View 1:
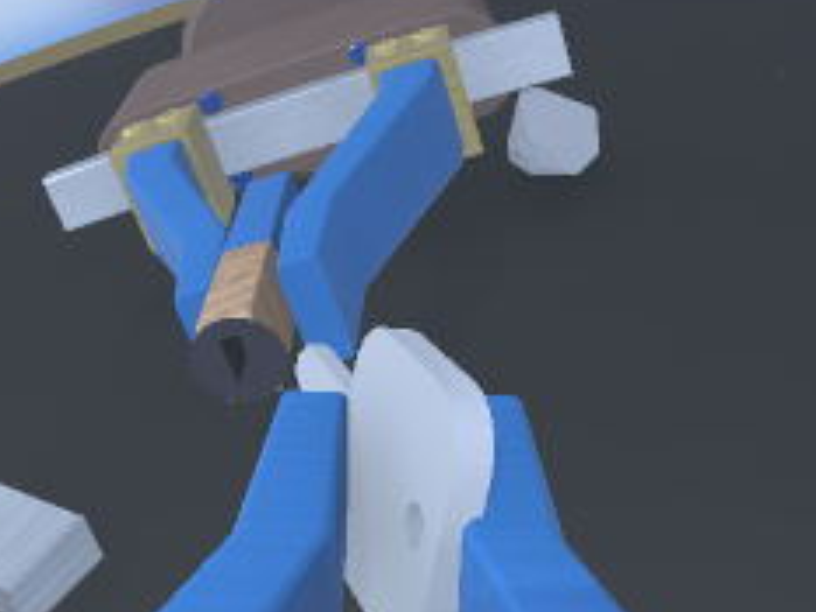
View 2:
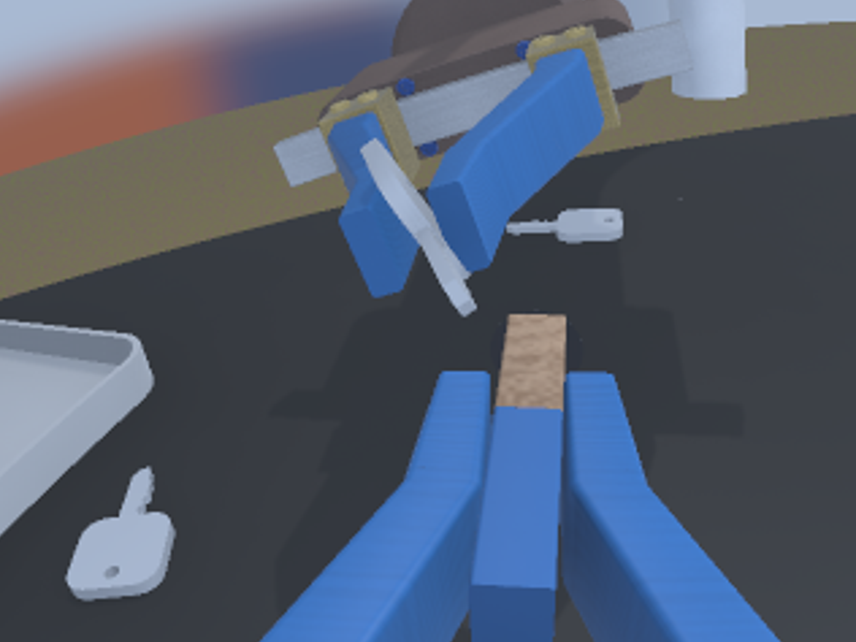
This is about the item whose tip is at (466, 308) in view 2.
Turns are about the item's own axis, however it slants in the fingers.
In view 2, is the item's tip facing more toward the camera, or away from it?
Toward
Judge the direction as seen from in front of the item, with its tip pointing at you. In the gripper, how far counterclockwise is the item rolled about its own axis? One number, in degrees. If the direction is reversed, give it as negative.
10
